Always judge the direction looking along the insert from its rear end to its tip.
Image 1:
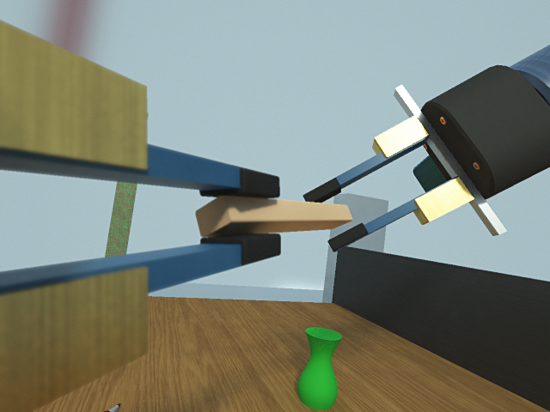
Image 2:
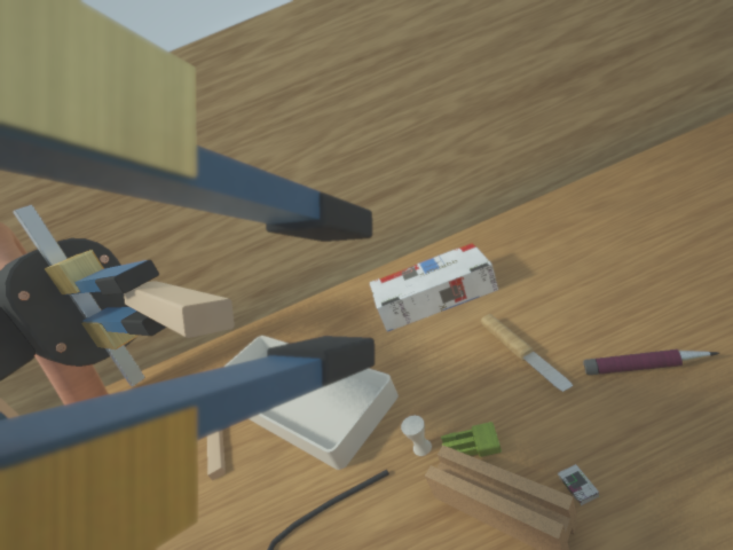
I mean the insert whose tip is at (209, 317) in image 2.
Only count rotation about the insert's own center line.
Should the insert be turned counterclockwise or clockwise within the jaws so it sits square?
Clockwise
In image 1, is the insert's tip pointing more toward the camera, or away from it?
Away
